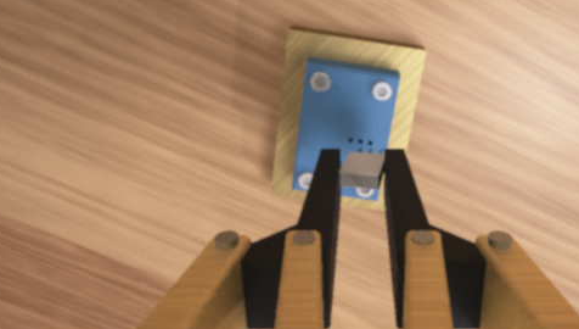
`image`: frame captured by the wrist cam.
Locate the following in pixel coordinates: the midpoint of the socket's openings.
(360, 141)
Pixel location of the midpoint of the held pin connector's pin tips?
(371, 150)
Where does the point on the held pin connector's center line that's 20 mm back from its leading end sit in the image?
(361, 174)
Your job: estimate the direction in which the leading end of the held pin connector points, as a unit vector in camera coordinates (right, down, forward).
[0.16, -0.32, 0.94]
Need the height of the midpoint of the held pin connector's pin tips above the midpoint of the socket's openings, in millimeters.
11 mm
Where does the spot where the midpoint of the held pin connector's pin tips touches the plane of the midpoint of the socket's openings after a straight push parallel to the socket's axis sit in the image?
(370, 138)
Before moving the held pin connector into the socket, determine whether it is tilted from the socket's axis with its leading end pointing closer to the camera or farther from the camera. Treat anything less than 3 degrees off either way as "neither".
neither
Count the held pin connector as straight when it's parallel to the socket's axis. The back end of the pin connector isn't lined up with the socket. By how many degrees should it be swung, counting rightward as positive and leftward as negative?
+9°
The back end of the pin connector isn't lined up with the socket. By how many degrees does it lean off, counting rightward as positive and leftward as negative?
-9°
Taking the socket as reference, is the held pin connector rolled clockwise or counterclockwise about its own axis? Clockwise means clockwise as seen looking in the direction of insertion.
Counterclockwise
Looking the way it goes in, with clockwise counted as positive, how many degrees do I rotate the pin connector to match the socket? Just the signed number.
+9
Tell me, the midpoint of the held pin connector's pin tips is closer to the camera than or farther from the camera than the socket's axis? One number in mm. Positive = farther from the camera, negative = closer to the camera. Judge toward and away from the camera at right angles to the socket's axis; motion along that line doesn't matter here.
-1
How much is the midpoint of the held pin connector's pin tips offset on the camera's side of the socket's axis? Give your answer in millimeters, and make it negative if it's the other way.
1
